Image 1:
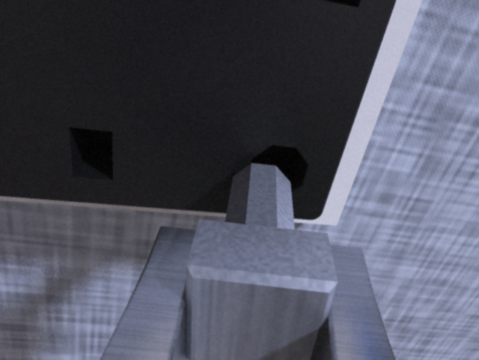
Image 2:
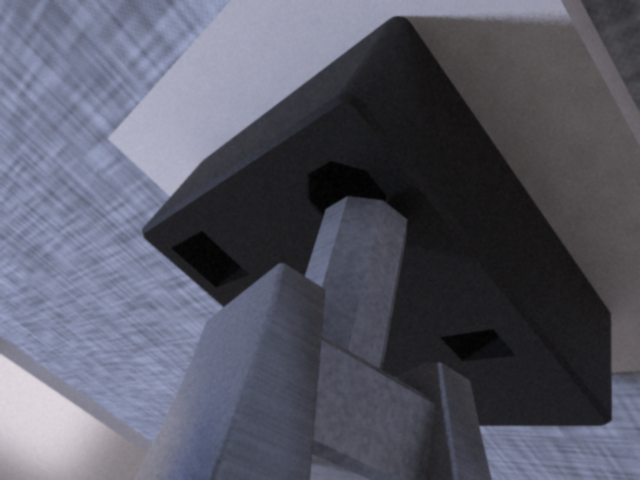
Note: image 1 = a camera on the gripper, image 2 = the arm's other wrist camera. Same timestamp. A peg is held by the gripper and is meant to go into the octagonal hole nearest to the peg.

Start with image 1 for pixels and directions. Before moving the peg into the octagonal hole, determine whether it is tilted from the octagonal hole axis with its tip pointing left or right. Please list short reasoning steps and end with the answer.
Tip at (260, 189)
30 mm back along its center line: (255, 295)
If it were straight, that would be at (290, 298)
The difference has a component of 31.8 px left
At about 6.7 px/mm, that's 31.8 / 6.7 = 4.7 mm
Its tail end leans asin(4.7 / 30) = 9° that way, so its tip points right
=> Right
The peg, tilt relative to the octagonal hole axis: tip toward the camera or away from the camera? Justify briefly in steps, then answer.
Tip at (260, 189)
30 mm back along its center line: (255, 295)
If it were straight, that would be at (290, 298)
The difference has a component of 9.9 px toward the camera
At about 4.57 px/mm, that's 9.9 / 4.57 = 2.2 mm
Its tail end leans asin(2.2 / 30) = 4° that way, so its tip points away from the camera
=> Away
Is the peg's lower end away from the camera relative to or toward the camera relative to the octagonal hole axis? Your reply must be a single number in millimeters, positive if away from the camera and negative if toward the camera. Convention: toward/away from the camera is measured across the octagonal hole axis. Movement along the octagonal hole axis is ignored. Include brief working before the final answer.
Image 1: tip at (260, 189), octagonal hole at (277, 173)
Image 2: tip at (366, 224), octagonal hole at (345, 198)
Let g be the gap along the axis, d the offset away from image 1's camera, and s the offset to the right in image 1
s ≈ -4.8 mm
In image 1 it looks 2.0 mm out along the axis: 0.54 g + 0.84 d + 0.05 s = 2.0
In image 2 it looks 2.1 mm out along the axis: 0.72 g - 0.7 d - 0.01 s = 2.1
Solving: g = 3.3 mm, d = 0.5 mm
=> 0.5
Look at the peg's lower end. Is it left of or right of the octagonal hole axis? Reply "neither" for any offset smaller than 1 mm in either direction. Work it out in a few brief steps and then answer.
Tip at (260, 189), octagonal hole at (277, 173)
Gap along the axis ≈ 3.4 mm
Pushed straight in, it lands at (258, 181)
Its miss has a component of 21.1 px left
Scale that way ≈ 4.42 px/mm
Offset = 21.1 / 4.42 = 4.8 mm
=> Left
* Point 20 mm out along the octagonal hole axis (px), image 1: (298, 229)
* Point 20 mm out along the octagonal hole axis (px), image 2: (295, 293)
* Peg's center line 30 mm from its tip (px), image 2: (318, 418)
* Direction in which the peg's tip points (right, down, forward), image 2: [0.25, -0.79, 0.56]
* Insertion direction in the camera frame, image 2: [0.37, -0.69, 0.62]
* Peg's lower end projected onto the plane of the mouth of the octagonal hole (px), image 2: (372, 210)
